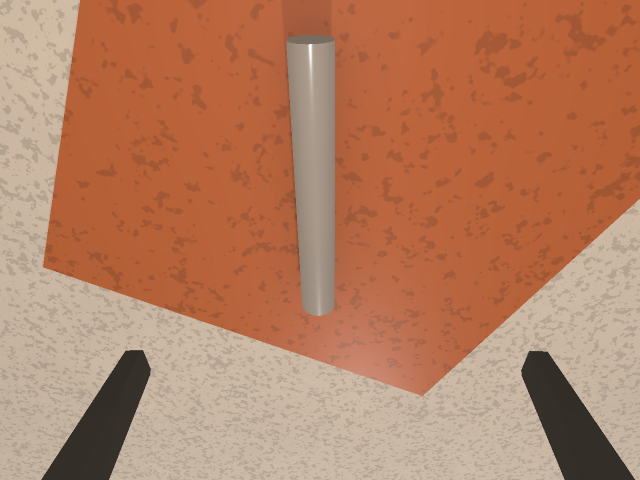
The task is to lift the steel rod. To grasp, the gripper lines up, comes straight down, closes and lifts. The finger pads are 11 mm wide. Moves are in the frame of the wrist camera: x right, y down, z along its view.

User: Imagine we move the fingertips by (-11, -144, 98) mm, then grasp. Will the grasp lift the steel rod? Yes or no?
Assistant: No
